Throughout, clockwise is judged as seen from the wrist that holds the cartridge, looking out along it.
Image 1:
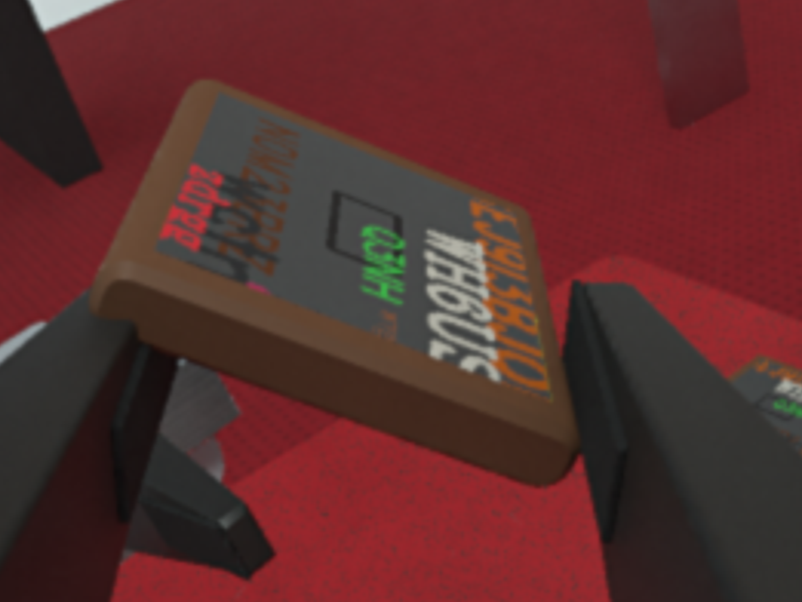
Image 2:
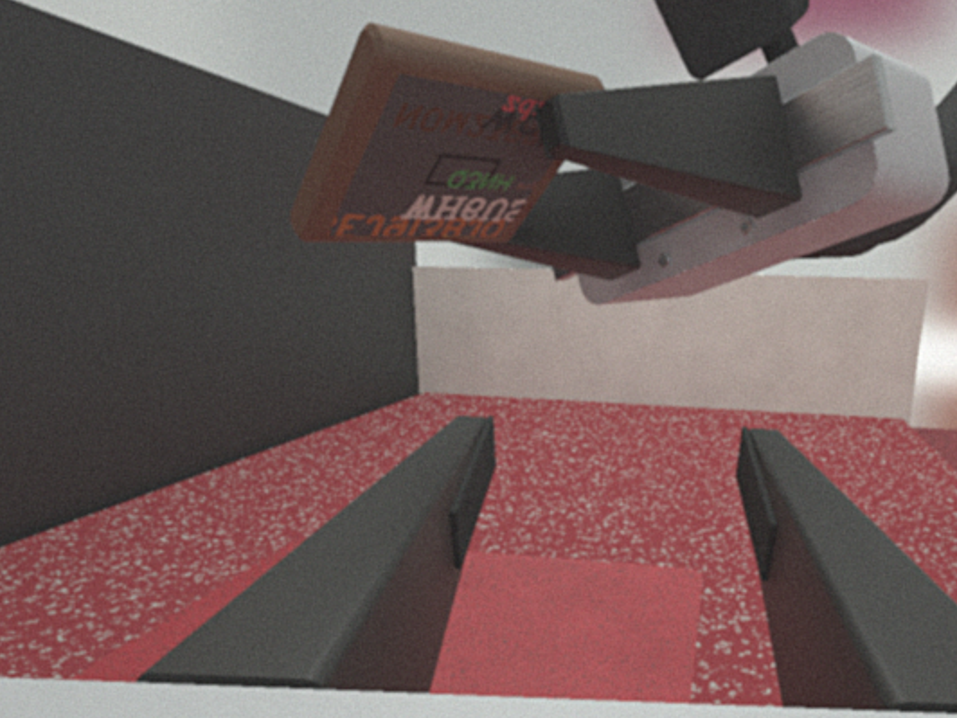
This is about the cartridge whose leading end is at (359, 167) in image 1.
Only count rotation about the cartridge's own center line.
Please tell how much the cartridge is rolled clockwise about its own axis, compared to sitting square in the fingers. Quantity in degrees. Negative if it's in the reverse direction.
21
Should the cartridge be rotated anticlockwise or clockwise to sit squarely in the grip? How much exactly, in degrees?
anticlockwise, 21 degrees
